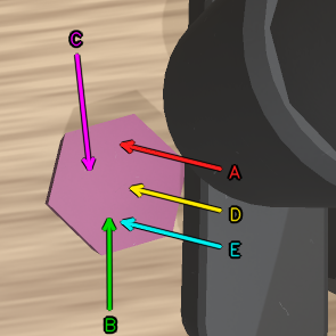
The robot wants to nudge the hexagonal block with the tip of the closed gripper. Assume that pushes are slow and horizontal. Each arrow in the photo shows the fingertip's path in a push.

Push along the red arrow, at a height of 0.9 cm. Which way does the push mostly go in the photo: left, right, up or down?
left

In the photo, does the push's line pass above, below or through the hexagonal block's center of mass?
Above it

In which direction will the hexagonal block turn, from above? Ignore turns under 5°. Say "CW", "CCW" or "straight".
CCW
